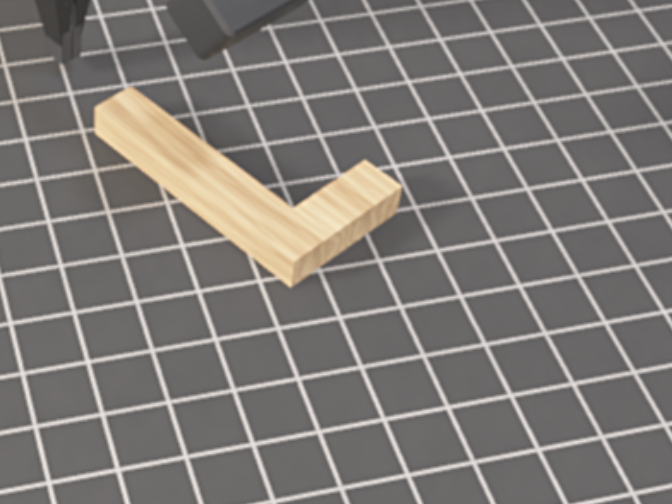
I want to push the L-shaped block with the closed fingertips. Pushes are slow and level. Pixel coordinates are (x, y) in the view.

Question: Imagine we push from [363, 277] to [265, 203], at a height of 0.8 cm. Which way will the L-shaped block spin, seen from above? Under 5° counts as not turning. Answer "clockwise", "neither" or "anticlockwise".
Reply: neither
